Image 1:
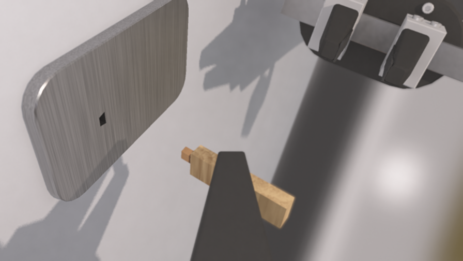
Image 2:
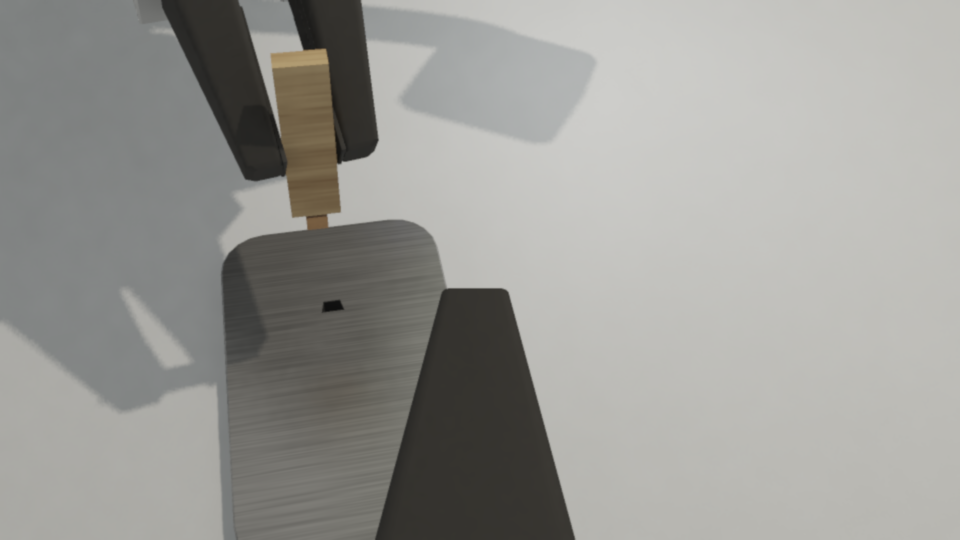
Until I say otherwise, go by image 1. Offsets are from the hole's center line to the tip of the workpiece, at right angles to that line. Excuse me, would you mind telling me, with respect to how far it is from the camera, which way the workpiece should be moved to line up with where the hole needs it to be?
Nearer the camera
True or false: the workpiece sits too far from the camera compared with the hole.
True
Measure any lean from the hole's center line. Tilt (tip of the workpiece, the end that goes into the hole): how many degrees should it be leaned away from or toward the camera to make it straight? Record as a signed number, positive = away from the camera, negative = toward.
-7°
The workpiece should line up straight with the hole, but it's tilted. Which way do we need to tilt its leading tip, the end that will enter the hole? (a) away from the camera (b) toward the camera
b
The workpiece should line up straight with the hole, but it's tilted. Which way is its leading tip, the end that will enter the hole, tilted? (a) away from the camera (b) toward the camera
a
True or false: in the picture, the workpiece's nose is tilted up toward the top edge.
True
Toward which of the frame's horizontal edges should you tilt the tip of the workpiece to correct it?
Toward the bottom edge
